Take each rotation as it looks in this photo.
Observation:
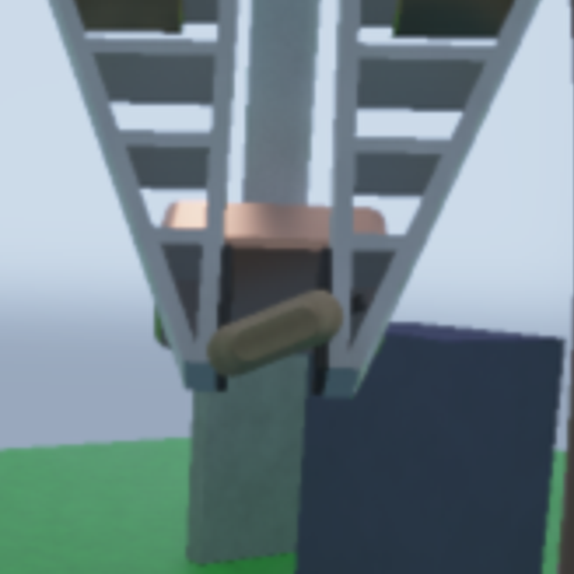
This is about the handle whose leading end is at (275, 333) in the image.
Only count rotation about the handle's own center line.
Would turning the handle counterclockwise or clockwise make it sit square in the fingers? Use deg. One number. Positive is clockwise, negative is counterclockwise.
+24
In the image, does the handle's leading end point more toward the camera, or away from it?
Toward
